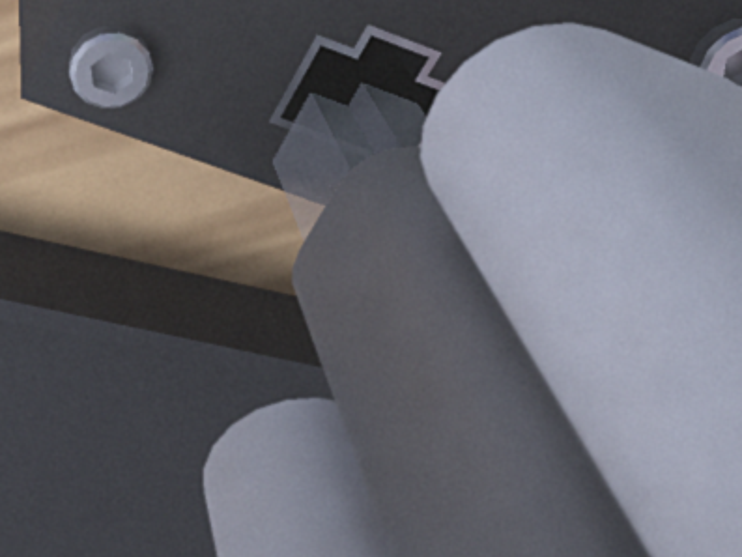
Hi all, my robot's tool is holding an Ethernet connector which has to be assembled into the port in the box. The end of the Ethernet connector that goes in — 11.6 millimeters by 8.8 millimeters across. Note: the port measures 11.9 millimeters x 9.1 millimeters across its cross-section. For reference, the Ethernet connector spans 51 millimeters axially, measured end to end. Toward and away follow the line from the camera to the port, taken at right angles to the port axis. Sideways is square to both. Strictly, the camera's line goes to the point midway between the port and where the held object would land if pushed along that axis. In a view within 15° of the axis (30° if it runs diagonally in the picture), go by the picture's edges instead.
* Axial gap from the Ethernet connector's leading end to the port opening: 2 mm
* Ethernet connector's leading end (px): (354, 149)
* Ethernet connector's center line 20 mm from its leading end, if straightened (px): (428, 289)
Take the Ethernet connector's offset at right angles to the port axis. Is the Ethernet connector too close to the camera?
No.
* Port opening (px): (364, 105)
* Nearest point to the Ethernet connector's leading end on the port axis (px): (372, 118)
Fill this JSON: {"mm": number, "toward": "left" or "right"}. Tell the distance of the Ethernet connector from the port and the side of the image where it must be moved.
{"mm": 2, "toward": "right"}
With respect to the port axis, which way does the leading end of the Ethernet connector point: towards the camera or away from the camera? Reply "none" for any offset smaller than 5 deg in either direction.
none
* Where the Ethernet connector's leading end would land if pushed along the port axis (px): (347, 136)
